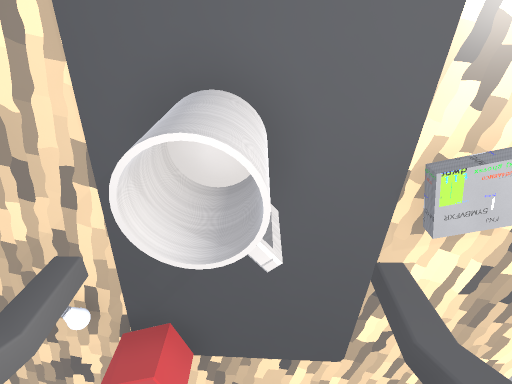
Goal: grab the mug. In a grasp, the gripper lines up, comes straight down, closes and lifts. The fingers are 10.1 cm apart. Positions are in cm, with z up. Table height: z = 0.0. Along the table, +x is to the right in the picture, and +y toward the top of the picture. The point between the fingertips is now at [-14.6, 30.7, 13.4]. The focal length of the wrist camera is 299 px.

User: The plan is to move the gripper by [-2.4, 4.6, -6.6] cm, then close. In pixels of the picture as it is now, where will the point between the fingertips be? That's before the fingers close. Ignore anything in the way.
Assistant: [185, 95]

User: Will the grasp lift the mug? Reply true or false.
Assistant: false

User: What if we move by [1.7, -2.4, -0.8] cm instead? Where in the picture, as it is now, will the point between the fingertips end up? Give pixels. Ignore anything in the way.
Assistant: [273, 298]

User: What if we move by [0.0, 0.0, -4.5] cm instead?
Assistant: [237, 202]

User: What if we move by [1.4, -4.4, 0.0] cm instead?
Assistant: [265, 347]
